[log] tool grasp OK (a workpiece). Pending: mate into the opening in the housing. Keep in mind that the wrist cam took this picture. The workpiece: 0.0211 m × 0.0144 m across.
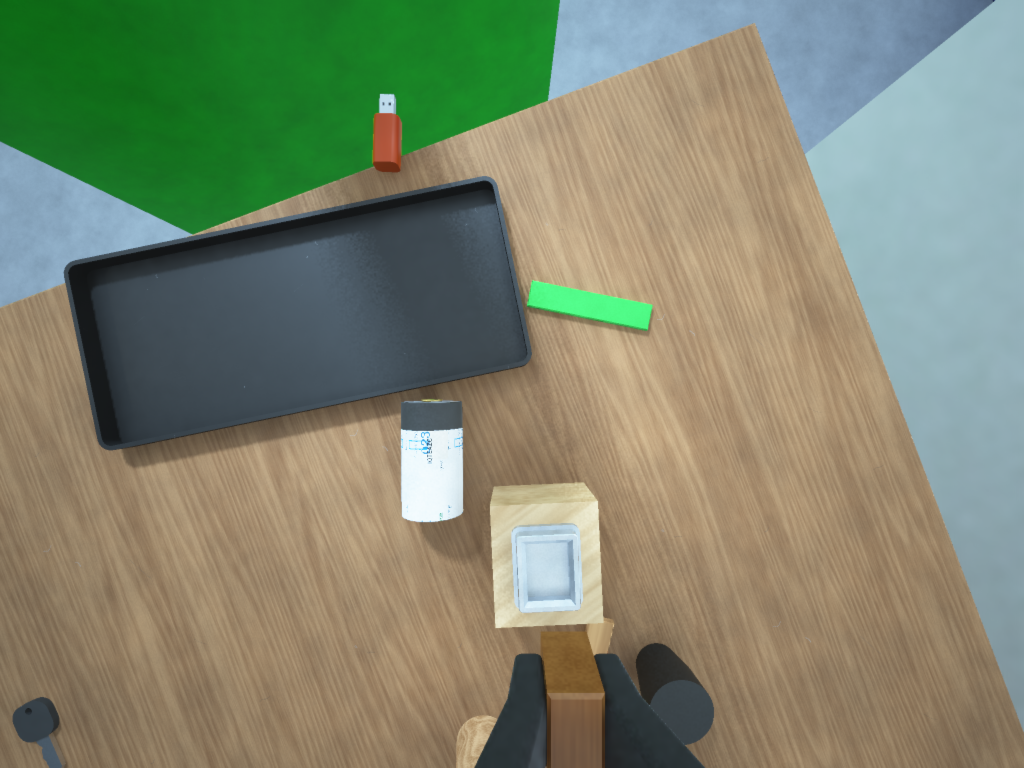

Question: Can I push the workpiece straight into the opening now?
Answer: No. Twist the workpiece 3 degrees anticlockwise, as seen from its back end. Then slide it straight in.
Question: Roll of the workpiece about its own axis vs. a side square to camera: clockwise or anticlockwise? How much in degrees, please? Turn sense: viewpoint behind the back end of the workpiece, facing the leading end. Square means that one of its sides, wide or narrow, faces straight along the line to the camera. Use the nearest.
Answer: Clockwise, 10 degrees
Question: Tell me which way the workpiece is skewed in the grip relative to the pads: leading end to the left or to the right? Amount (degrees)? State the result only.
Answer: 0 degrees
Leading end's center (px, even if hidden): (563, 663)
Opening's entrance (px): (548, 573)
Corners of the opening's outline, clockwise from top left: (525, 545), (568, 543), (571, 601), (528, 603)
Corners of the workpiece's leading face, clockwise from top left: (543, 632), (583, 632), (583, 693), (543, 693)
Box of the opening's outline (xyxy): [525, 543, 571, 603]
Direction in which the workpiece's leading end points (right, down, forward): [0.00, 0.00, 1.00]
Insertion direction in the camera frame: [0.00, 0.00, 1.00]
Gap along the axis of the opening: 61.2 mm
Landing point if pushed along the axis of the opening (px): (547, 576)
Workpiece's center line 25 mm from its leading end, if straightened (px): (574, 727)
